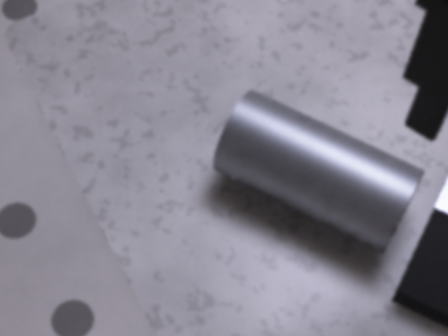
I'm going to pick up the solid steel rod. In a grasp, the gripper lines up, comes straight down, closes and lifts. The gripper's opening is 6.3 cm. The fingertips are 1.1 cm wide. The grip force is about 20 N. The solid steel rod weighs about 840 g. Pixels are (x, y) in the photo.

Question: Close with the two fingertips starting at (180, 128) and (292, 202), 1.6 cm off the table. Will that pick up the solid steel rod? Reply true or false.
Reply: false
